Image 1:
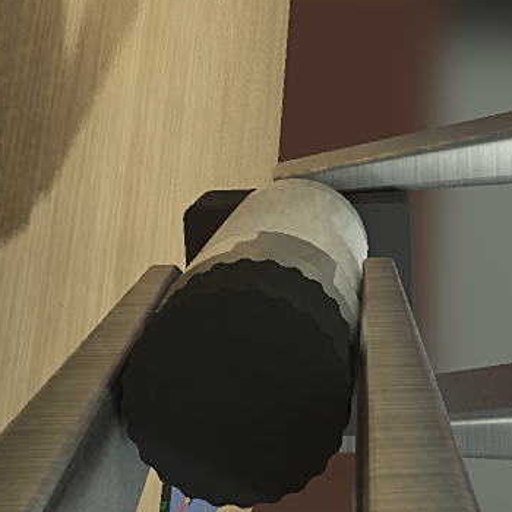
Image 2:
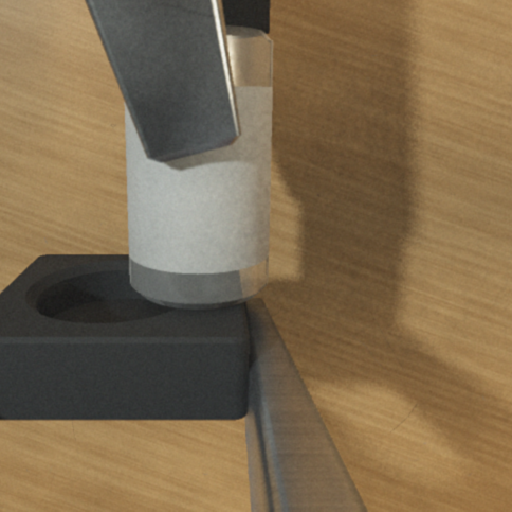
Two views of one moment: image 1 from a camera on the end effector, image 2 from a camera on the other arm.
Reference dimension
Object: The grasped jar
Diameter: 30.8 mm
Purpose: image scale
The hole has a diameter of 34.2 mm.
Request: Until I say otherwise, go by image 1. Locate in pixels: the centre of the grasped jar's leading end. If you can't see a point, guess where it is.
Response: [297, 246]
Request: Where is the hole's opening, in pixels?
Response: [301, 330]
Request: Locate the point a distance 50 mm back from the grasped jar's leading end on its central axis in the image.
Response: [258, 344]
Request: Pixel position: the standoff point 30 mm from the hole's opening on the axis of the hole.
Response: [283, 398]
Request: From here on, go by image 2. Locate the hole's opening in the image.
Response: [114, 286]
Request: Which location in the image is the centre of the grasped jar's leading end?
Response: [199, 285]
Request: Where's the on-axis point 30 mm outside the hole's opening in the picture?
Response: [109, 153]
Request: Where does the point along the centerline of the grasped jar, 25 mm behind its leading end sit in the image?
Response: [199, 175]
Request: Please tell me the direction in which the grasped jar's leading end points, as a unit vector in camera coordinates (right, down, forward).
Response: [0.00, 0.98, 0.18]
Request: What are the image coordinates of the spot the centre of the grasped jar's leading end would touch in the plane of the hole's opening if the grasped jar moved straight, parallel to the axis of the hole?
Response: [199, 286]
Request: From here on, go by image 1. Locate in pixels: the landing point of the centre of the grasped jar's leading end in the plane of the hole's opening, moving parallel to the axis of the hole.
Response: [297, 246]
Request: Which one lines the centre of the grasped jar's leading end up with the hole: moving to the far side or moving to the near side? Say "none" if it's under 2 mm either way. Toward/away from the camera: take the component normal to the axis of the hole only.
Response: Far side
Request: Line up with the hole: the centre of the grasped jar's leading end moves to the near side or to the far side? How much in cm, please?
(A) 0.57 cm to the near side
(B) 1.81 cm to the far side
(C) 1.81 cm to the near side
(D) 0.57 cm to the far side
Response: B
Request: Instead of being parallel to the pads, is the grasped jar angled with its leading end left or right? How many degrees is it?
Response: 0°
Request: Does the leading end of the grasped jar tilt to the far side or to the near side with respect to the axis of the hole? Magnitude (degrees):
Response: 0°
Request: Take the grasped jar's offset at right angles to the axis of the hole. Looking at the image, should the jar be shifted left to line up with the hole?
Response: No
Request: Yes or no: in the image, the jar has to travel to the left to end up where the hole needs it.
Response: No
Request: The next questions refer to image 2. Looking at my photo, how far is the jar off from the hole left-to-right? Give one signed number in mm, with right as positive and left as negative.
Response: +19.0 mm
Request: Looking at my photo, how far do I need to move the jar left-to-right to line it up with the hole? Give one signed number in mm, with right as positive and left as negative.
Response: -19.0 mm
